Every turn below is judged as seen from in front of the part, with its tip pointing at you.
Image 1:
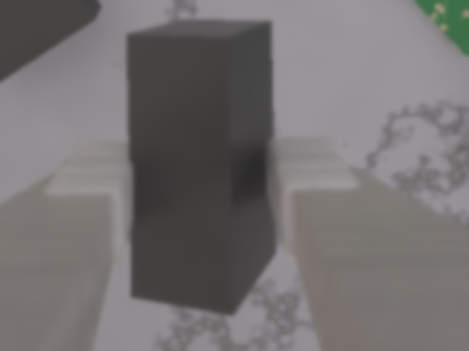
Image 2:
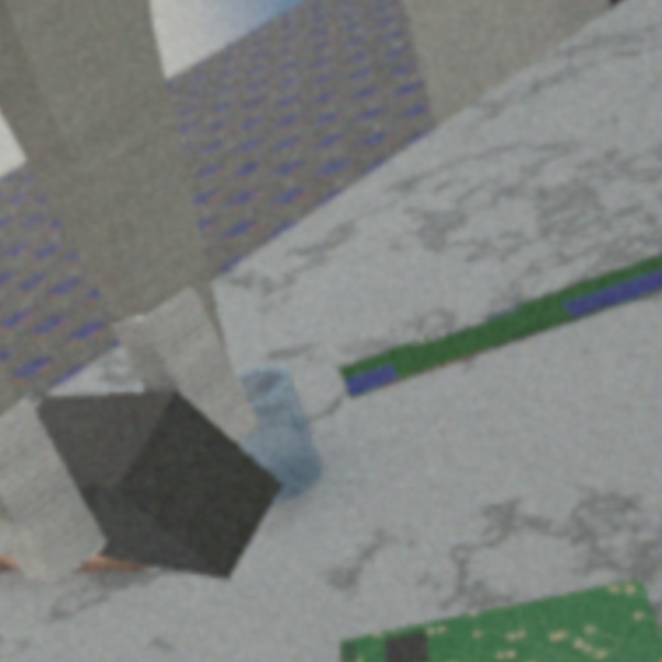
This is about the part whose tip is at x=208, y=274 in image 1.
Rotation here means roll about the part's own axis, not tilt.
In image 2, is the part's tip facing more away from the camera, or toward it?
toward

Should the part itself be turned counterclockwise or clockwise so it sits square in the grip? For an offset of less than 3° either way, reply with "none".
clockwise

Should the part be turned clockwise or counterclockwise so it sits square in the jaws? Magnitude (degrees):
clockwise, 22°
